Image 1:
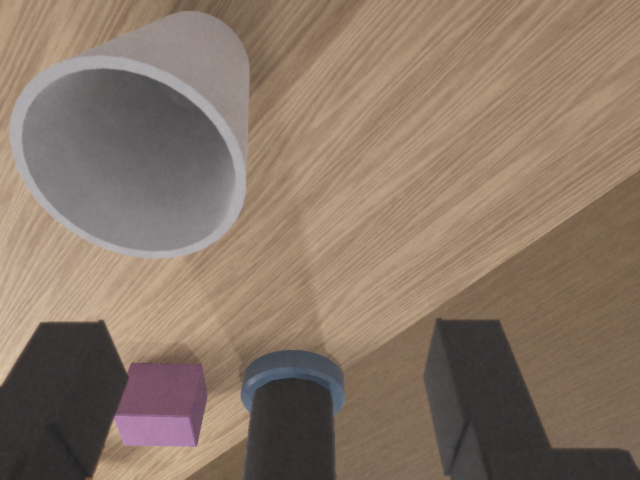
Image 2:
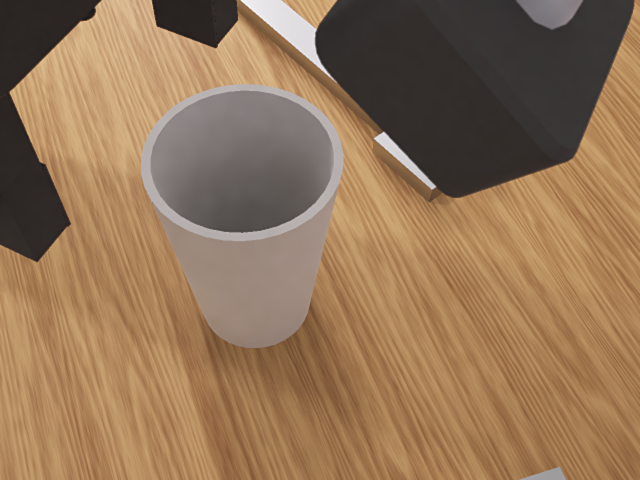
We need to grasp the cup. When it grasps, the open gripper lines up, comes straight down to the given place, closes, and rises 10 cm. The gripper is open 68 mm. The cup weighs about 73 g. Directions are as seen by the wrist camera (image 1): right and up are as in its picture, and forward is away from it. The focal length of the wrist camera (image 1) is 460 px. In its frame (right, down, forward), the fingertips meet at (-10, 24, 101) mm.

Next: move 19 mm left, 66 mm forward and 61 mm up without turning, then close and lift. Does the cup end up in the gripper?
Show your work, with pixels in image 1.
Open fingertips: (145, 139) and (333, 138)
Their height above the table: 89 mm
Way in: clear.
The fingers overlap it by 20 mm from their tips.
Width at the pads: 7 mm
Once gripped, the pads press on it about 10° from head-on.
Weight: about 73 g
Center of mass: (173, 106), 34 mm horizontally from the middle of where it's gripped
The pads can hold that.
Answer: Yes.

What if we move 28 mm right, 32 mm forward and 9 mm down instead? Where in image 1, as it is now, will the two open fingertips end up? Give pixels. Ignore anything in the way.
(264, 356) and (500, 355)

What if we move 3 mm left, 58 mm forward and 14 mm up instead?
(182, 268) and (379, 267)

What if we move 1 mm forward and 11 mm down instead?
(120, 398) and (427, 396)
